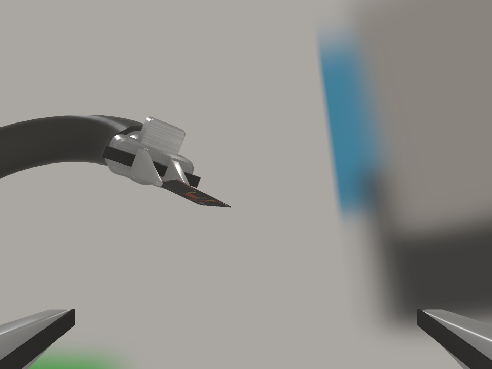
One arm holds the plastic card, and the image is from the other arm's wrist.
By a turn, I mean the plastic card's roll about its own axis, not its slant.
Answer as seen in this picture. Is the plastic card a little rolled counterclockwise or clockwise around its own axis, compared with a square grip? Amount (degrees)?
Clockwise, 9°

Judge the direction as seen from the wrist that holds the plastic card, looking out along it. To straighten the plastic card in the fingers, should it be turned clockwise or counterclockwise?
Clockwise

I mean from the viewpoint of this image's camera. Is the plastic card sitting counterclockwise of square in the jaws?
No
